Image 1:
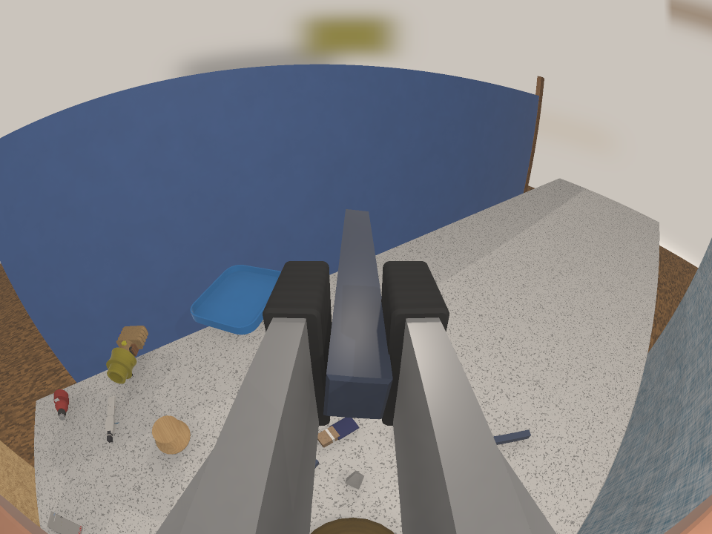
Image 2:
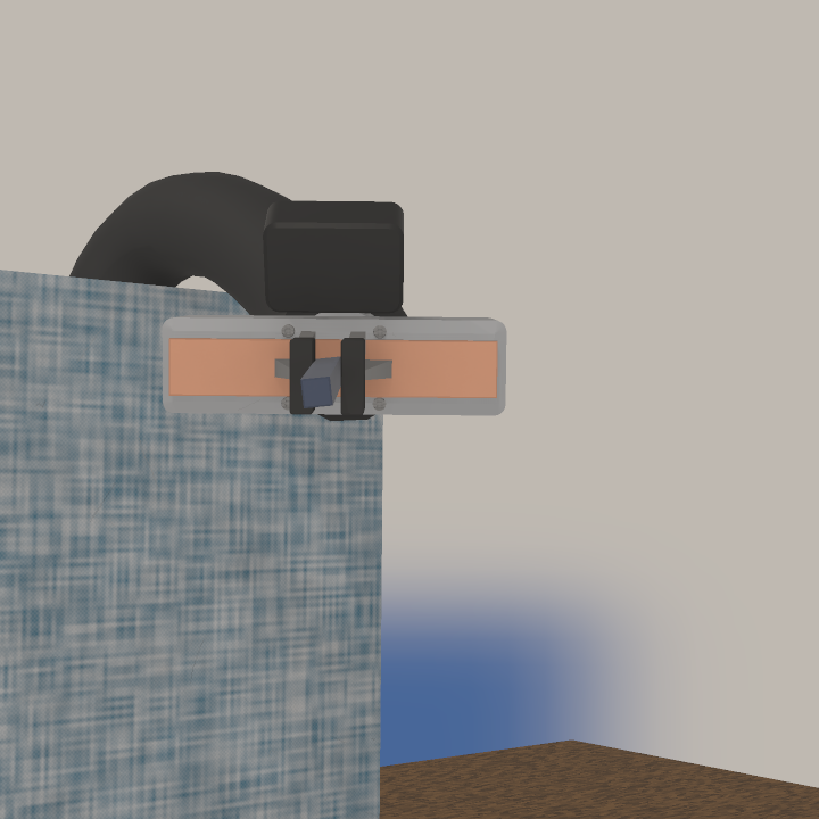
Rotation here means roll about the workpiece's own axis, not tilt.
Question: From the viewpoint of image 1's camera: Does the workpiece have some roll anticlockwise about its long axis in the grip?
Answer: No
